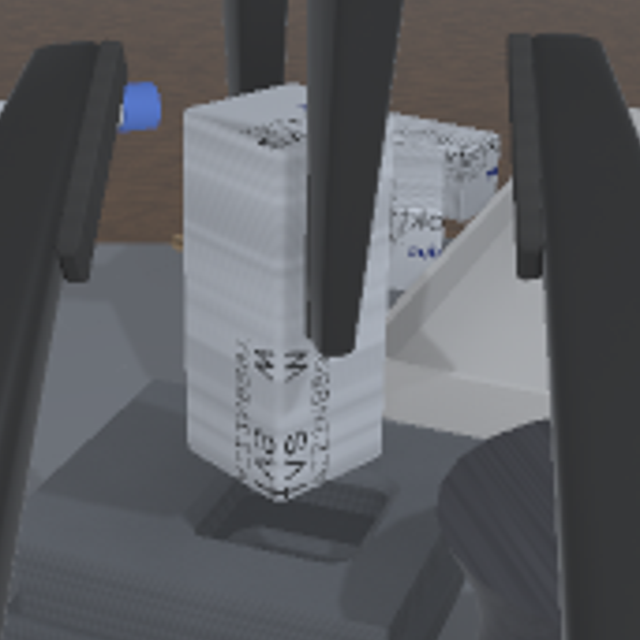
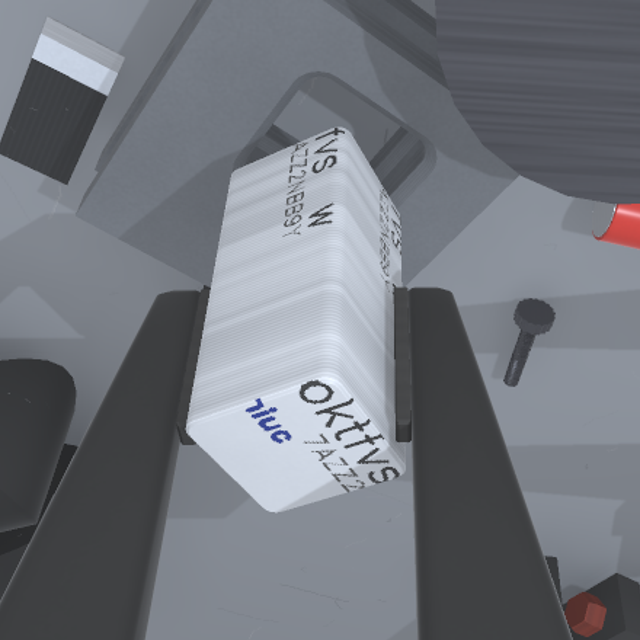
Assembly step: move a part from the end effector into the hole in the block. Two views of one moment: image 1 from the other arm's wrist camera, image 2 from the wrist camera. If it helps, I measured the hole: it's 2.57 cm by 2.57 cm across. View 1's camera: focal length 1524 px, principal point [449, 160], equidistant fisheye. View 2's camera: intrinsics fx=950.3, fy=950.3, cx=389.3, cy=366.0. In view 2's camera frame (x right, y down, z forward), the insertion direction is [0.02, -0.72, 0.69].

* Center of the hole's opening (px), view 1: [293, 503]
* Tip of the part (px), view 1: [284, 451]
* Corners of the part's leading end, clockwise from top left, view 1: [186, 447], [289, 404], [382, 454], [279, 503]
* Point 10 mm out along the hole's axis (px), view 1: [294, 449]
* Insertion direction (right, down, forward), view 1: [-0.06, 0.95, 0.30]
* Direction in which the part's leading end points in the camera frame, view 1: [-0.05, 0.94, 0.33]
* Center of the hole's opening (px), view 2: [333, 165]
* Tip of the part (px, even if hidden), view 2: [317, 197]
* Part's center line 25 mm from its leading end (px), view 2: [310, 294]
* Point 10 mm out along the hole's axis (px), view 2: [330, 198]
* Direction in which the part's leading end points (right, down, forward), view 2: [-0.01, -0.73, 0.68]
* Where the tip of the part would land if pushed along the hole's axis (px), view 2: [321, 169]
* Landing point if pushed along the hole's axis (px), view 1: [283, 497]
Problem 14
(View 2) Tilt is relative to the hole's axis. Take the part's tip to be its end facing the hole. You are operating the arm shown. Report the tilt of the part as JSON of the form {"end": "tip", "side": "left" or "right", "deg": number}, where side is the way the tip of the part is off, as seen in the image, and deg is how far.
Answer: {"end": "tip", "side": "left", "deg": 2}
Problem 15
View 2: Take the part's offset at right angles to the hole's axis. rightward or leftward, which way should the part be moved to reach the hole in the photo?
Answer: rightward
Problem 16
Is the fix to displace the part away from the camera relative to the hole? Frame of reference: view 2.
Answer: No
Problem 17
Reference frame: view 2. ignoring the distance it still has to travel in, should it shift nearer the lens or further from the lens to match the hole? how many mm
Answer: nearer the lens, 1.2 mm
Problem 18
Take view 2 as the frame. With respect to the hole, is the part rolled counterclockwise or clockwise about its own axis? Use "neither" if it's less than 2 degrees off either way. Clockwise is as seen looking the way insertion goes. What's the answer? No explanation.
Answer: Clockwise
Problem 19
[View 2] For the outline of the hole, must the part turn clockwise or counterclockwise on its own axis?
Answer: Counterclockwise
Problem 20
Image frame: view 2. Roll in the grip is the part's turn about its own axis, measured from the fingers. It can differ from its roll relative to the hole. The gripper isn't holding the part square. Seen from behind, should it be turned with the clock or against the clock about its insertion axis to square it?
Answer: It should be turned with the clock.
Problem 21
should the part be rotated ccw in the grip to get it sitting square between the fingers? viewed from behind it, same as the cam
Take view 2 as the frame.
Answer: no
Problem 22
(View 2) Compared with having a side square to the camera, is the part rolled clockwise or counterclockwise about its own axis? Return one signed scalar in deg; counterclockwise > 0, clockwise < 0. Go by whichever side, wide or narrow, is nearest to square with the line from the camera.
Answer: 33
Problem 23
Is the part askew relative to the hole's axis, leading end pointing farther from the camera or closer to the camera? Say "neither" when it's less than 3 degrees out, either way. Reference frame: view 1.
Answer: neither
